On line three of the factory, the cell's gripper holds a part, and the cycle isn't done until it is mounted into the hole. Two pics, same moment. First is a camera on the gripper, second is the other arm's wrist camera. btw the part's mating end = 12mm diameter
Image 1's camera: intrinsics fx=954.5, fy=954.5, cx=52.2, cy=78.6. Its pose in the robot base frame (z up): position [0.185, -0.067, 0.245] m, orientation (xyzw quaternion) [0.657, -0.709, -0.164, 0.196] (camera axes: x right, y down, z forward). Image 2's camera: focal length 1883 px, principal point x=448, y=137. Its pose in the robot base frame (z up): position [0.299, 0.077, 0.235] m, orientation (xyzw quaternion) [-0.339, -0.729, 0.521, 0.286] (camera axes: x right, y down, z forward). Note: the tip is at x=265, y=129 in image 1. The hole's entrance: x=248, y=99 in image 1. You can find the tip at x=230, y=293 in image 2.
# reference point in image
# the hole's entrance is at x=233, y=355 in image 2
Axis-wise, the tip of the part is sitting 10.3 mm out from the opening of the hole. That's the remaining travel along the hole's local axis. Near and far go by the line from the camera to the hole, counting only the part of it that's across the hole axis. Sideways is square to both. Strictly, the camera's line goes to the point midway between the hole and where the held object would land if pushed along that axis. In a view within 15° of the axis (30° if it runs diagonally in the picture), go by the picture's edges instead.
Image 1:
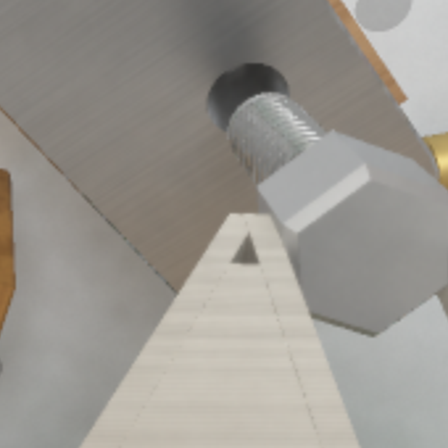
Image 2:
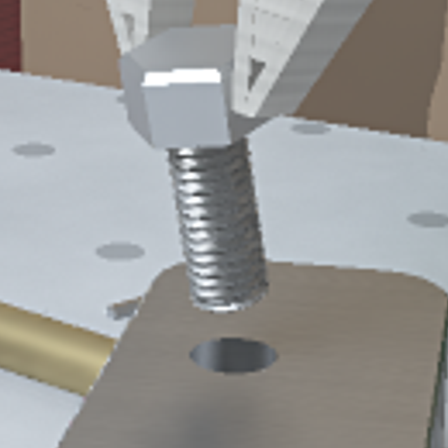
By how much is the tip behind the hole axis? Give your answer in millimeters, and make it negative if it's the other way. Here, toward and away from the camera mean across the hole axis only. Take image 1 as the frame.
-0.9
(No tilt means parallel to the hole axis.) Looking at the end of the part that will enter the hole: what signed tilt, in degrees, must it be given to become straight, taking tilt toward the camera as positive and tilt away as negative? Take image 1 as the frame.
10°
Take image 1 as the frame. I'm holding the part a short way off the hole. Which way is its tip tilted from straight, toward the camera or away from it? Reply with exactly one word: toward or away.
away
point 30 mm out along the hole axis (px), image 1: x=303, y=217
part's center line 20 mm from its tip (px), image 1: x=312, y=184
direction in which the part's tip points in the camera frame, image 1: [-0.08, -0.30, 0.95]
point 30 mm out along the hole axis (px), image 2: x=240, y=166
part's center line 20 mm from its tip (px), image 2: x=211, y=172
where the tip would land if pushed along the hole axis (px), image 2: x=228, y=357
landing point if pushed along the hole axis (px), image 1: x=249, y=94
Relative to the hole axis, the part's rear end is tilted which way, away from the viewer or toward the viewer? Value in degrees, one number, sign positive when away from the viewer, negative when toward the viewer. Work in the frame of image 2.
-7
